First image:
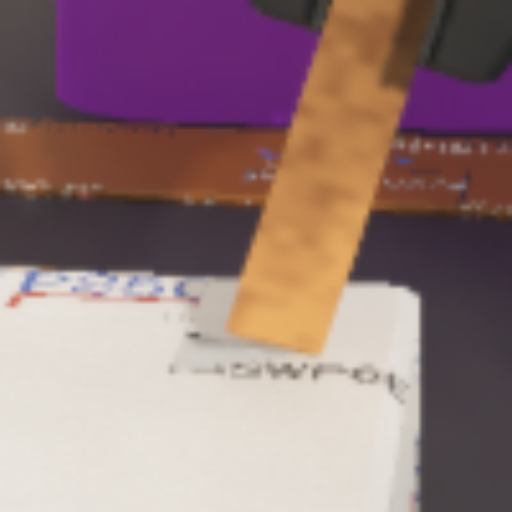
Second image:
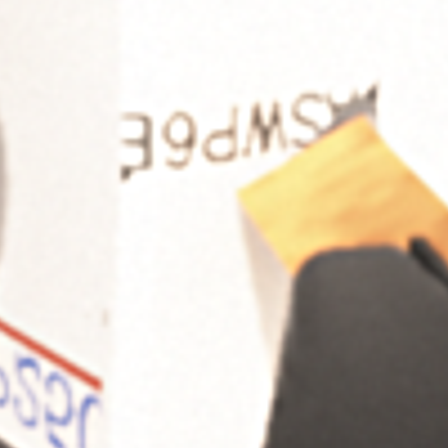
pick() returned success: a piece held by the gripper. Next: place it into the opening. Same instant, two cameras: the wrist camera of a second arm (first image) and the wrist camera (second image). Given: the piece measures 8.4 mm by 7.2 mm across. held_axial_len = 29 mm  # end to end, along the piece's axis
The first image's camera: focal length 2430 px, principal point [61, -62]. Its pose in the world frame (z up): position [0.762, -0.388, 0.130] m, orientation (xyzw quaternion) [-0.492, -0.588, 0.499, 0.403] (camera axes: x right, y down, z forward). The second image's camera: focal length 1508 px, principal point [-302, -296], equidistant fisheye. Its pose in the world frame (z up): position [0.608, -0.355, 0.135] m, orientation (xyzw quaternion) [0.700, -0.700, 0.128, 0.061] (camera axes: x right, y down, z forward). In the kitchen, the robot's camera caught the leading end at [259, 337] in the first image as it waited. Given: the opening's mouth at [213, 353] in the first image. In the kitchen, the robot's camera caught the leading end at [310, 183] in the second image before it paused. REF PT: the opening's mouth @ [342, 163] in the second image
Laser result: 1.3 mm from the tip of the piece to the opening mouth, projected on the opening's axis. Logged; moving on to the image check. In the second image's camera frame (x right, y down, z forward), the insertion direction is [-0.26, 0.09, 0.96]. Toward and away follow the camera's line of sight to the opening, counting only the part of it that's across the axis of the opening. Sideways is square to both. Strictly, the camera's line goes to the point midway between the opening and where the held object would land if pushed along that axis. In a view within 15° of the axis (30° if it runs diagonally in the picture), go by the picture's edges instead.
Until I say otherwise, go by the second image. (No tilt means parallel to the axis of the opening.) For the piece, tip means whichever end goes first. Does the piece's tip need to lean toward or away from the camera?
It needs to lean toward the camera.
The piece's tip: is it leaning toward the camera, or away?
away
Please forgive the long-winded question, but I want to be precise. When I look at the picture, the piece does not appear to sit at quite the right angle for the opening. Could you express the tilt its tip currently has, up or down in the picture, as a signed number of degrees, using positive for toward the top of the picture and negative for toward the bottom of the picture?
+17°
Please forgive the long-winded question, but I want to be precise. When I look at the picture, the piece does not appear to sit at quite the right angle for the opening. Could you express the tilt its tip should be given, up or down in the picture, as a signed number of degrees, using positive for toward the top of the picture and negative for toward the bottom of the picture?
-17°
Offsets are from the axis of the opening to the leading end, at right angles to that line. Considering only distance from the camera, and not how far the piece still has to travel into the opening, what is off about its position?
It is too close to the camera
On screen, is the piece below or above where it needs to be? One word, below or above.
below
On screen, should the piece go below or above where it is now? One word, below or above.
above
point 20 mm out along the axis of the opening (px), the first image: [212, 95]
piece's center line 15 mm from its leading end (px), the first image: [321, 147]
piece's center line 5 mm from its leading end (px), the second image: [341, 221]
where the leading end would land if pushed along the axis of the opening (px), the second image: [297, 179]
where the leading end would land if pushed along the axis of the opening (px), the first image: [259, 353]
